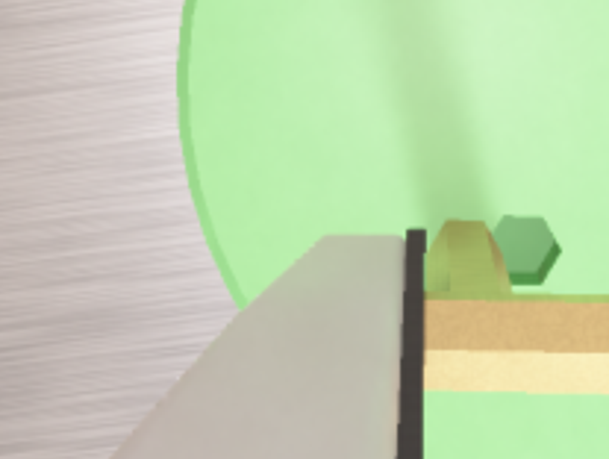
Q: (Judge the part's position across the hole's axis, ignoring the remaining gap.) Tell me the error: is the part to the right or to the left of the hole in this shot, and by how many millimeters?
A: To the left, 5.0 millimeters
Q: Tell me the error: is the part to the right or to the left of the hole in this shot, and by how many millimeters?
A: To the left, 5.0 millimeters
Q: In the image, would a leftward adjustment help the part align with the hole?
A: No
